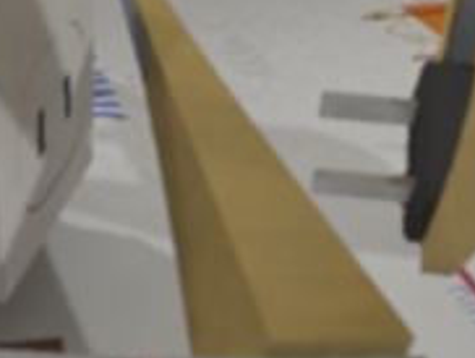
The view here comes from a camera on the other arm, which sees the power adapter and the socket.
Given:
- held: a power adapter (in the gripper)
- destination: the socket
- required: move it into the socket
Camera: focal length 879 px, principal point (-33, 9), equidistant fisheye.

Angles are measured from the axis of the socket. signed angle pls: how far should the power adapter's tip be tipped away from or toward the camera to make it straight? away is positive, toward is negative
+3°

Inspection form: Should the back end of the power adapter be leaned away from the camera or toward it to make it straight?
The back end should be leaned 3° toward the camera.

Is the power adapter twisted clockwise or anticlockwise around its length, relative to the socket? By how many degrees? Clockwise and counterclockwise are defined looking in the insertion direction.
Anticlockwise, 36°

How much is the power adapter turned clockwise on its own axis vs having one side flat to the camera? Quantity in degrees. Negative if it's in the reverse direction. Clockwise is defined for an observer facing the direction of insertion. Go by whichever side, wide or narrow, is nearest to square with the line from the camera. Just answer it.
25

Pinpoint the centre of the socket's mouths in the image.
(55, 114)

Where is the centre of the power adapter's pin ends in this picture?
(316, 141)

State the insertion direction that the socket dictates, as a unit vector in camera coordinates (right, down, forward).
[-0.91, -0.10, 0.40]

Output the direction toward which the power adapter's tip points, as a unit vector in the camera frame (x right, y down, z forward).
[-0.93, -0.08, 0.36]

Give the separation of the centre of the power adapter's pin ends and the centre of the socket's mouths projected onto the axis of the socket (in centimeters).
4.1 cm

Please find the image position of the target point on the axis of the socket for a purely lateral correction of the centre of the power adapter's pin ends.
(314, 149)

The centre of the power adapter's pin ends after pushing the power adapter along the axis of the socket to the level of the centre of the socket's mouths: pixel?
(57, 106)

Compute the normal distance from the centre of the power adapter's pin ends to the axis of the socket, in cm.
0.1 cm
